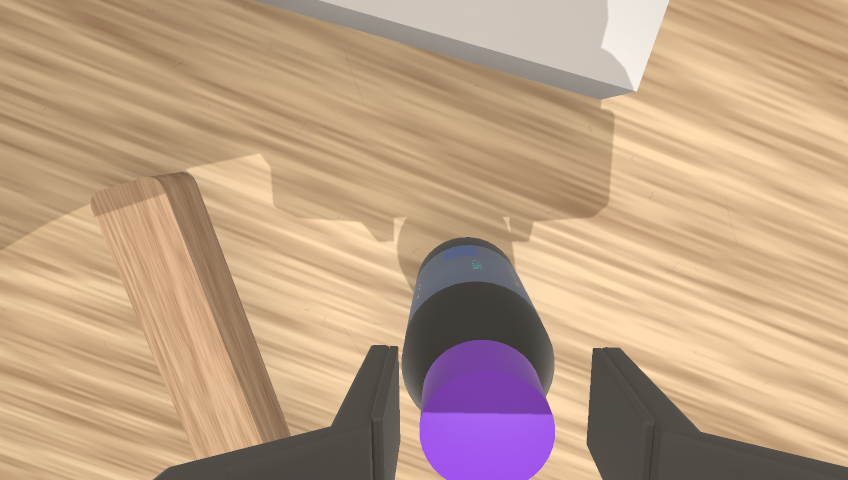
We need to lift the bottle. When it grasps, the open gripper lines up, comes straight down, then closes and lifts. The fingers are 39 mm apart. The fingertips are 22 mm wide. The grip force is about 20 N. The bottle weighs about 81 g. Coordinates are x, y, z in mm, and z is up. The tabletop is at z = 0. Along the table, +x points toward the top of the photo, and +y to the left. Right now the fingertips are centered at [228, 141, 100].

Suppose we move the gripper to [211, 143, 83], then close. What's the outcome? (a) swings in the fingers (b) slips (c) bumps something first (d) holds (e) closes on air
d

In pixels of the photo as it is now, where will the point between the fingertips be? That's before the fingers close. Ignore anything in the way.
[475, 423]

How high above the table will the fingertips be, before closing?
83 mm

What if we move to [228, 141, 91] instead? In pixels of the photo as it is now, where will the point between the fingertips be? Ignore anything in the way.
[489, 375]

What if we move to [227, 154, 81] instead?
[430, 360]

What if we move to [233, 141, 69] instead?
[482, 321]

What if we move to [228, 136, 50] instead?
[494, 311]

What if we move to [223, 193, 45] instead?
[311, 319]

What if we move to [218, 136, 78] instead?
[500, 388]

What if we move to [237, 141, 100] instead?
[494, 357]
